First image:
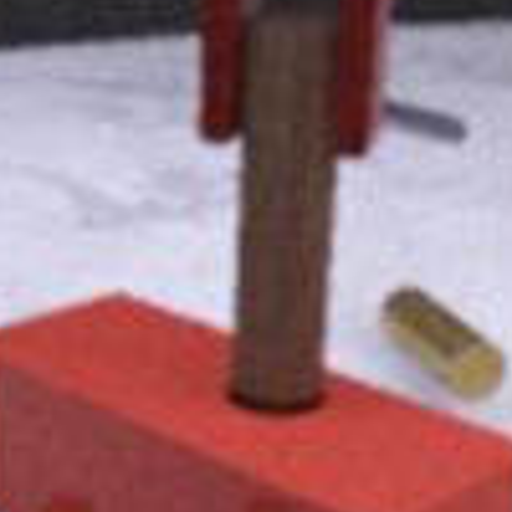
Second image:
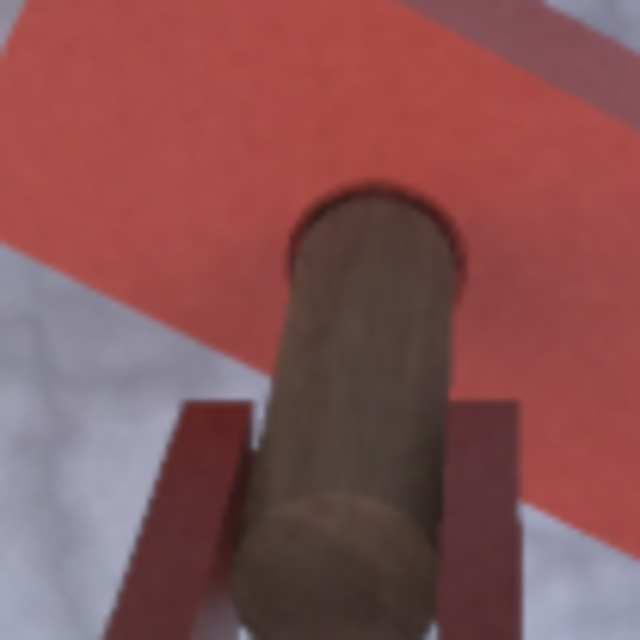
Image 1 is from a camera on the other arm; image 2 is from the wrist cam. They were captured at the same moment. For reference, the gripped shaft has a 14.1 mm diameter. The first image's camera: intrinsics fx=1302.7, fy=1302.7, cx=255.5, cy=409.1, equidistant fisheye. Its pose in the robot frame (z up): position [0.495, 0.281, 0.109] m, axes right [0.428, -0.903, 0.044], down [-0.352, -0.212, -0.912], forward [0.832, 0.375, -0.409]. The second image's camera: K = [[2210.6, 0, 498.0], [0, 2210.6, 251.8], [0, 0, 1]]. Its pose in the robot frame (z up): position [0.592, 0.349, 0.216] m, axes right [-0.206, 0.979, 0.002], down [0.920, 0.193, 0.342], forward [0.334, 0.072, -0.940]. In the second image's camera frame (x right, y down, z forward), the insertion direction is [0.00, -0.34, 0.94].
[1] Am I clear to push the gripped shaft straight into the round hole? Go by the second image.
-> Yes. It's lined up and straight, so slide it straight in.
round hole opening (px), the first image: [275, 394]
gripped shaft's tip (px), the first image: [276, 383]
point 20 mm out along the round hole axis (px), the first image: [282, 268]
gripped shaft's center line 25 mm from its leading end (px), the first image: [285, 223]
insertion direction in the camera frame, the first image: [-0.04, 0.91, 0.41]
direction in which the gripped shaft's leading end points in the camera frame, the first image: [-0.05, 0.92, 0.38]
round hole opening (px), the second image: [377, 265]
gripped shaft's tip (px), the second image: [375, 272]
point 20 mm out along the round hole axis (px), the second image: [364, 351]
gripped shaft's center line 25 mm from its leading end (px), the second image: [360, 393]
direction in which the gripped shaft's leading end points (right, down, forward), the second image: [-0.01, -0.37, 0.93]
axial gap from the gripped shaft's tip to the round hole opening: 1.8 mm
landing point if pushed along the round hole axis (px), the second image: [376, 265]
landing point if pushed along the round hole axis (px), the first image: [276, 394]
